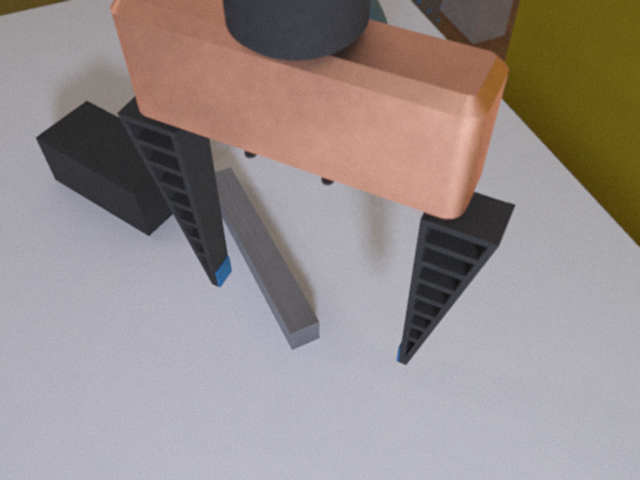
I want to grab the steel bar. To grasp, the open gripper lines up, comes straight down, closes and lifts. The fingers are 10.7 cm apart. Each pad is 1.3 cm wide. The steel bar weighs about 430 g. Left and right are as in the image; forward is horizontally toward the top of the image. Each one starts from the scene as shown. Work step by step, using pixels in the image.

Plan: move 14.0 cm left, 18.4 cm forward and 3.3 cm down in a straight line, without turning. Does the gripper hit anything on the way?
Path of the gripper's tip: [309, 313] to [130, 132]
Height above the table: 5.1 cm to 1.8 cm
After 9.2 cm, a finger hits the mallet at [149, 182].
Answer: Yes.

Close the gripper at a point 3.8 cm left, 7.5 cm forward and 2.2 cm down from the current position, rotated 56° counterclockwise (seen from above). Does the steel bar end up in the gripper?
Open fingertips: [176, 268] and [324, 202]
Their height above the table: 2.9 cm
Way in: clear.
Between the pads: nothing. They close 0.9 cm short of it.
Answer: No

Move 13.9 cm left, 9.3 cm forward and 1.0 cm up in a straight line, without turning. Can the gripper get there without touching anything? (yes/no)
Path of the gripper's tip: [309, 313] to [90, 180]
Height above the table: 5.1 cm to 6.1 cm
Nothing is in the way.
Answer: yes

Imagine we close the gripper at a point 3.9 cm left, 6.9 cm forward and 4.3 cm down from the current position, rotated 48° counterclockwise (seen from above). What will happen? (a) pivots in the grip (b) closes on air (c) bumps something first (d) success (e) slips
Open fingertips: [176, 286] and [328, 236]
Their height above the table: 0.8 cm
Way in: clear.
The fingers overlap it by 1.2 cm from their tips.
Width at the pads: 1.9 cm
Once gripped, the pads press on it head-on.
Weight: about 430 g
Center of mass: [258, 251], 0.4 cm horizontally from the middle of where it's gripped
The pads can hold that.
Answer: d

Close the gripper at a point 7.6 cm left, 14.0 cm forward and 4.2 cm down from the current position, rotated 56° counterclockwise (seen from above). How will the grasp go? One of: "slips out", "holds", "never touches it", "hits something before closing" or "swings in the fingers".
Open fingertips: [139, 210] and [273, 156]
Their height above the table: 0.9 cm
Way in: a finger hits the mallet at [128, 178].
Answer: hits something before closing
